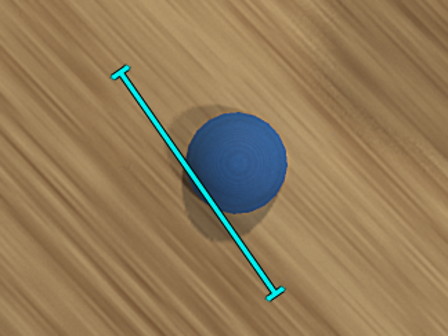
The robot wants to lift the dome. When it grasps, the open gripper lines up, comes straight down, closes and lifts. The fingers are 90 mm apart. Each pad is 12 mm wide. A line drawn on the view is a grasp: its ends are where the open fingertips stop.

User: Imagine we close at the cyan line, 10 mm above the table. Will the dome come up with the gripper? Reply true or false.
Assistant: false
